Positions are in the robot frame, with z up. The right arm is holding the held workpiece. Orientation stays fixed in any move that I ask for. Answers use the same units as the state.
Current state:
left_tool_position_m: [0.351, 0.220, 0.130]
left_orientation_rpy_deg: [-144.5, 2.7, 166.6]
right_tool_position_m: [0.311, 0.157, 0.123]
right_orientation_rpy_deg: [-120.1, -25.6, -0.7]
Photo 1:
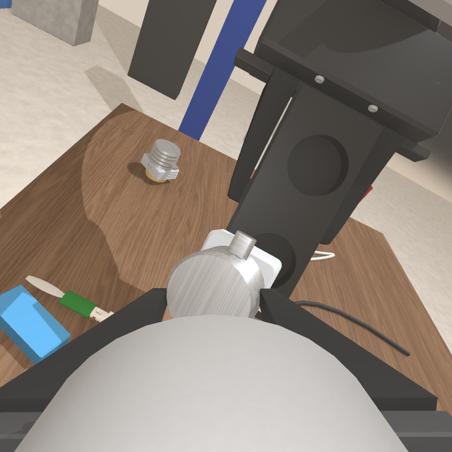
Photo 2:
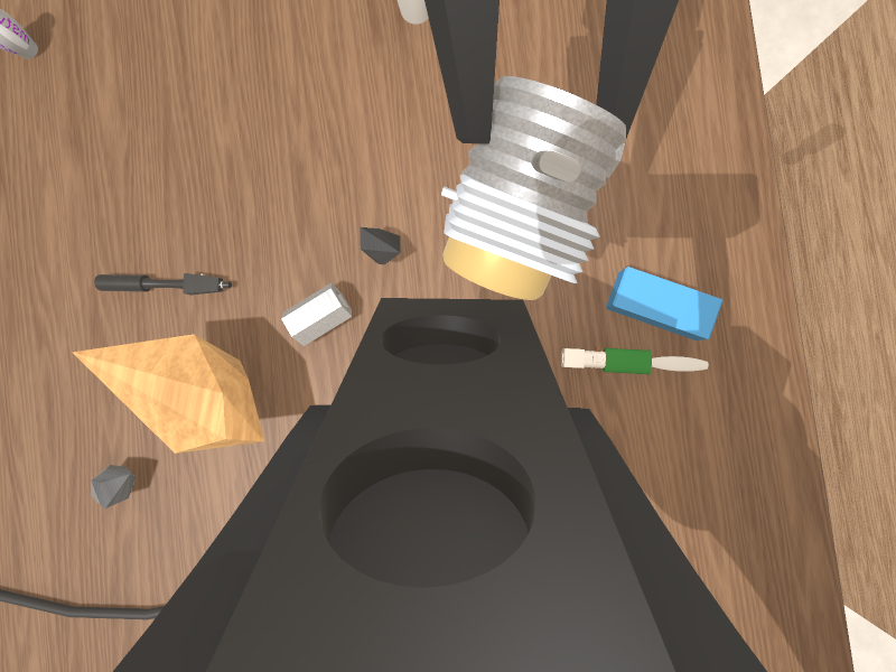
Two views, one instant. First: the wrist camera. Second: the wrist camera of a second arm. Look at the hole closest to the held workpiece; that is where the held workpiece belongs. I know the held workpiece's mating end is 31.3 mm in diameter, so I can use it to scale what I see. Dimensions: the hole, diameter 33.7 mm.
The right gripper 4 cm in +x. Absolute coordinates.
[0.351, 0.157, 0.123]

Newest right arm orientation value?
[-120.1, -25.6, -0.7]
